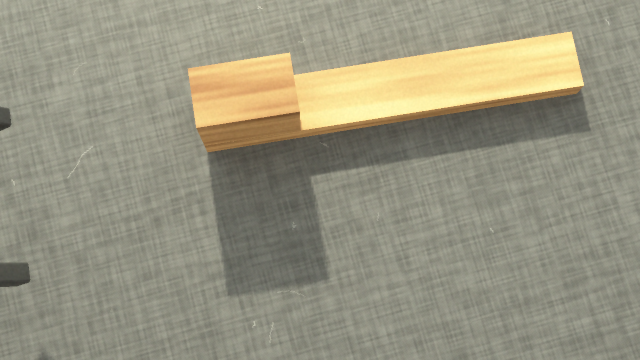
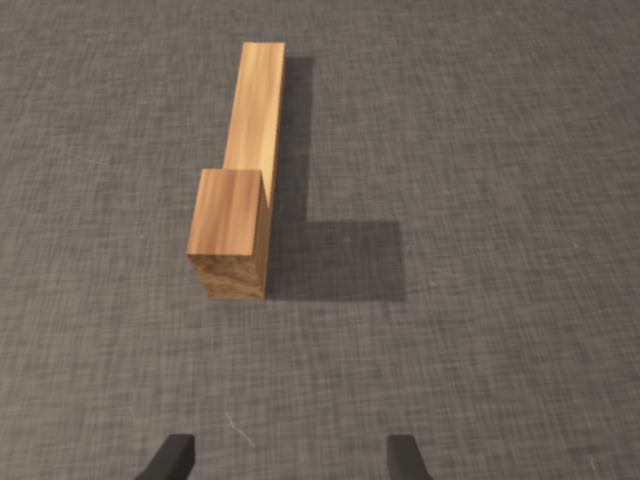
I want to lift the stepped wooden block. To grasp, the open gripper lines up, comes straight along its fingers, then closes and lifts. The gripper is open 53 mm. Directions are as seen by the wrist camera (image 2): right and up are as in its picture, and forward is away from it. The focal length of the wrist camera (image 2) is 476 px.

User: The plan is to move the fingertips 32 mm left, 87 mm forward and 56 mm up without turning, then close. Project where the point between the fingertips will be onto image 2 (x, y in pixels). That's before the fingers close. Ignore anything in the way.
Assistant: (233, 244)

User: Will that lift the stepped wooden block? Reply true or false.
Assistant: true
